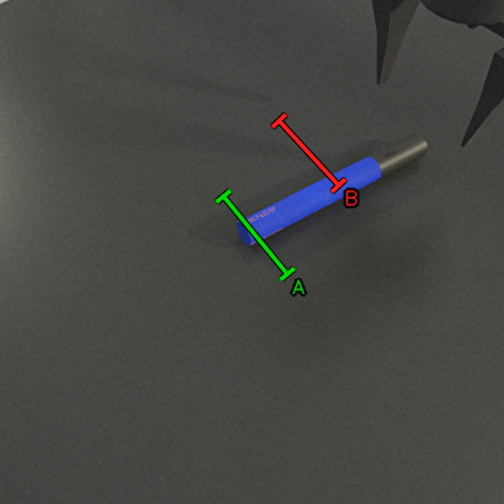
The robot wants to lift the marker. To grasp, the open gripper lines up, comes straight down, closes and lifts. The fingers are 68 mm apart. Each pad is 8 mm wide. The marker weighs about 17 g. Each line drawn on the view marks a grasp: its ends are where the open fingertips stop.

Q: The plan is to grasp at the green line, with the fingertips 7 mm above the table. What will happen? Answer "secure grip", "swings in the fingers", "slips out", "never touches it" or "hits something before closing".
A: secure grip
